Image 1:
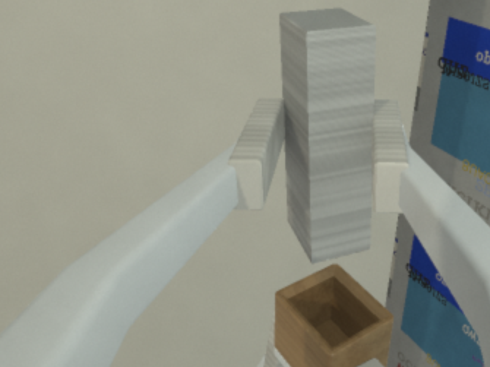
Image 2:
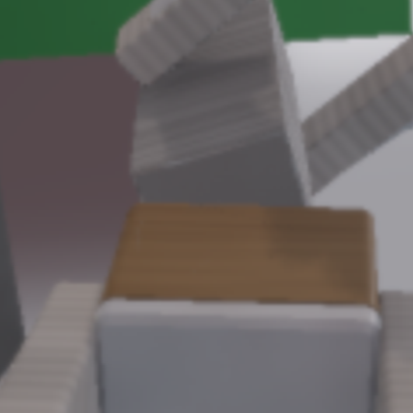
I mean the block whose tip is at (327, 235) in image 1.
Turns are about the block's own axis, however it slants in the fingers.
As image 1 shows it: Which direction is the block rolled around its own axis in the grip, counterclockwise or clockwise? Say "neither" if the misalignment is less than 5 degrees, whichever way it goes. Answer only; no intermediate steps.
Counterclockwise

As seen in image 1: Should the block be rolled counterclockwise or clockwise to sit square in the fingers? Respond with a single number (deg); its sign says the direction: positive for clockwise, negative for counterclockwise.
24.1

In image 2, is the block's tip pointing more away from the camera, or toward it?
Toward
